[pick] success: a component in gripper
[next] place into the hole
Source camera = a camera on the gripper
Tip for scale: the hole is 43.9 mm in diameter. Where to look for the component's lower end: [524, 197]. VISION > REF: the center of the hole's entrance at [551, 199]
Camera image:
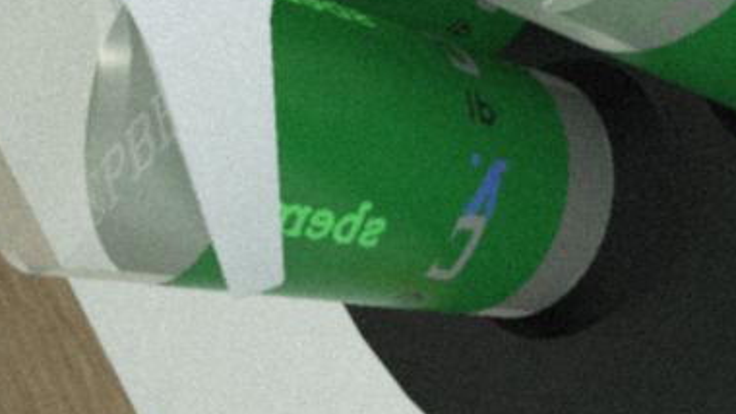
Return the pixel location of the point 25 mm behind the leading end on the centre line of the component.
[400, 172]
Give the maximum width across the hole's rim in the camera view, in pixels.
287
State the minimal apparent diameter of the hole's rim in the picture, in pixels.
210
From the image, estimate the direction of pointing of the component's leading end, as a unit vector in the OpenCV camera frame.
[0.72, 0.03, 0.69]
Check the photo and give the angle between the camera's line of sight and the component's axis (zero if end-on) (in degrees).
43
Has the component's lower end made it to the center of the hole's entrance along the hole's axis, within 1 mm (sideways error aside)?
no
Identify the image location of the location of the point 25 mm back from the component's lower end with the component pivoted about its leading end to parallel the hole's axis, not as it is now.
[400, 165]
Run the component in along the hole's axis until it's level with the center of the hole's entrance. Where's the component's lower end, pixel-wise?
[557, 206]
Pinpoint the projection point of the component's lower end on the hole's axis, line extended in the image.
[518, 190]
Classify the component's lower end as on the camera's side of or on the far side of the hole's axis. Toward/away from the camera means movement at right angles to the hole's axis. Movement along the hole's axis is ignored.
camera's side
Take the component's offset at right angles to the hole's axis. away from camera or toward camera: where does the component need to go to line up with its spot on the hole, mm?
away from camera, 1.6 mm
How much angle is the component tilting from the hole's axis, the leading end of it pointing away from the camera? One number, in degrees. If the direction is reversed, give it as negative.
+1
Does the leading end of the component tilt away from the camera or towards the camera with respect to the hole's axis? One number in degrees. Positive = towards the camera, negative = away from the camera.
-1
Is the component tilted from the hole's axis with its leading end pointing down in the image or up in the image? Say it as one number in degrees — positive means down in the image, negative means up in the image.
-2
